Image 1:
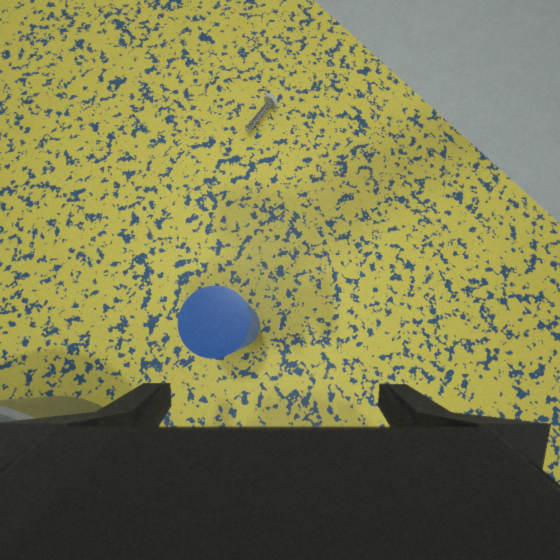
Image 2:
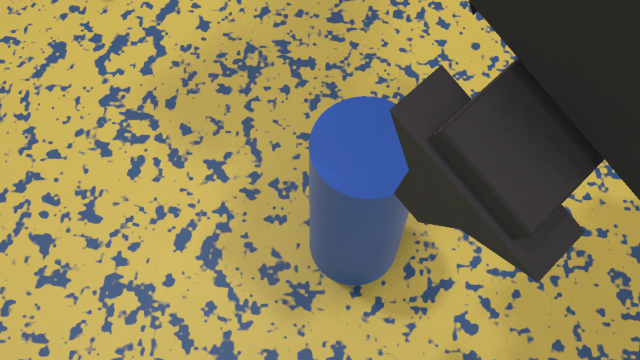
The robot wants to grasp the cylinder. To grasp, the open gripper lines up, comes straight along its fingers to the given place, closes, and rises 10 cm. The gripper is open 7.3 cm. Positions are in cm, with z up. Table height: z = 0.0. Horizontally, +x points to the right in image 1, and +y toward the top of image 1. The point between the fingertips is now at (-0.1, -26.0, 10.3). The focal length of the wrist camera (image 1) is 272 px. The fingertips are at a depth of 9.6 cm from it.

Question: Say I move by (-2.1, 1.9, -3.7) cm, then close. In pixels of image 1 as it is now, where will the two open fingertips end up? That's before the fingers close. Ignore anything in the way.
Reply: (159, 336) and (306, 337)

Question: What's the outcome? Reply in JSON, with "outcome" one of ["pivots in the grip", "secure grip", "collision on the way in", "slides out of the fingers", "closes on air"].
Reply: {"outcome": "secure grip"}

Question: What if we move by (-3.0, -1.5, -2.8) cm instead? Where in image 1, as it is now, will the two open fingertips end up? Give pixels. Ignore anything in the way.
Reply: (123, 416) and (289, 416)

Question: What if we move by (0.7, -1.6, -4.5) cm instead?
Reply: (216, 408) and (360, 409)

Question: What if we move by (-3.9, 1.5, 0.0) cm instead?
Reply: (65, 349) and (268, 350)

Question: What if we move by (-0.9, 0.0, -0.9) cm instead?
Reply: (156, 389) and (346, 389)

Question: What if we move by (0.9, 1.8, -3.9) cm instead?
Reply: (220, 338) and (364, 339)

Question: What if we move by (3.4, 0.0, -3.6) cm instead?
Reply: (270, 377) and (420, 377)

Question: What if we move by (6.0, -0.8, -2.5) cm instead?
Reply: (329, 400) and (494, 400)

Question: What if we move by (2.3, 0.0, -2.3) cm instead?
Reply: (244, 382) and (410, 382)
